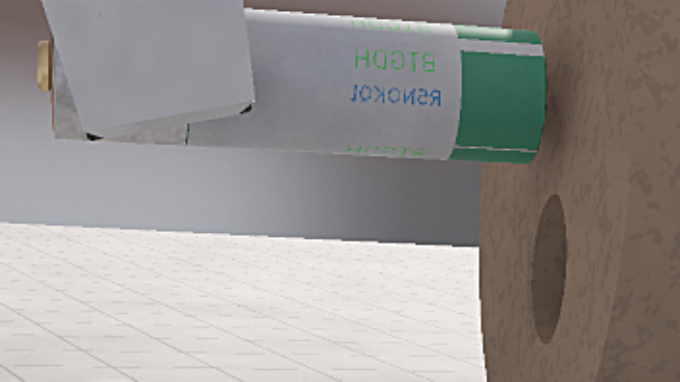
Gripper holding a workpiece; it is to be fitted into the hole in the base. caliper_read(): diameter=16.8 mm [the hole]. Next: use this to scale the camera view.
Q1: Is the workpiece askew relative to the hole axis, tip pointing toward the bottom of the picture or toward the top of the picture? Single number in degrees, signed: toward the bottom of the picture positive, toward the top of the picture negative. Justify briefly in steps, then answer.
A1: Tip at (532, 98)
50 mm back along its center line: (51, 66)
If it were straight, that would be at (51, 50)
The difference has a component of 16.6 px toward the bottom of the picture
At about 10.11 px/mm, that's 16.6 / 10.11 = 1.6 mm
Its back end leans asin(1.6 / 50) = 2° that way, so its tip points toward the top of the picture
So: -2
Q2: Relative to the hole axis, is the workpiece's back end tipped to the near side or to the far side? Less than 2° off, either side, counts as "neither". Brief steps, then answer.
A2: If it were straight, the workpiece would be seen about 77° from end-on
It's seen about 76° from end-on
Its back end leans 77 - 76 = 1° to the near side, so its tip points to the far side
So: neither
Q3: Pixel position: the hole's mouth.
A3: (545, 269)
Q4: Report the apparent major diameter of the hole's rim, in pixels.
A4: 151 px
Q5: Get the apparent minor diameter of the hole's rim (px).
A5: 37 px
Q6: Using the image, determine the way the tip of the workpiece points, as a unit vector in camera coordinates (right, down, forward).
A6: [0.95, 0.00, 0.31]
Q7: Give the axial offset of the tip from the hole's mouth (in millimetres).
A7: 3.1 mm
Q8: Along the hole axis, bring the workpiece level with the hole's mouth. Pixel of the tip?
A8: (559, 100)
